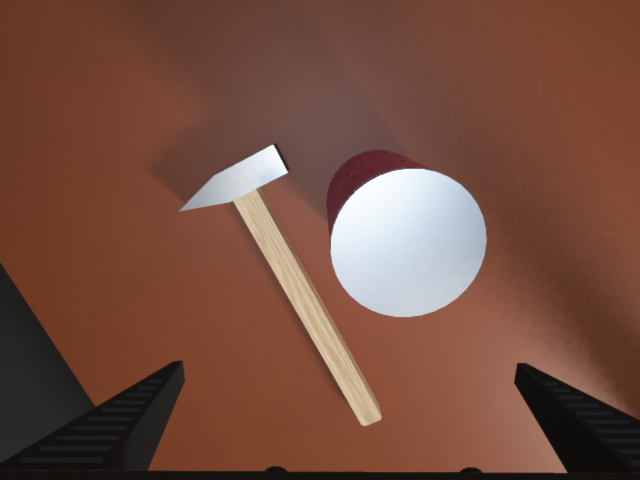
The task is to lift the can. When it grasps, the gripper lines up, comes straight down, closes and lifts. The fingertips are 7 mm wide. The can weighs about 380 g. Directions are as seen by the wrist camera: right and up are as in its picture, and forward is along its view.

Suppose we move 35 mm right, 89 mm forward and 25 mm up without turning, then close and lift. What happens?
It's held firmly, and lifts cleanly.

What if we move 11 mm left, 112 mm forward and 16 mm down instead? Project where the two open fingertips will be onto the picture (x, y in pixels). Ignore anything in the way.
(230, 334) and (403, 336)

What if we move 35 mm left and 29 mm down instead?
(67, 466) and (399, 468)
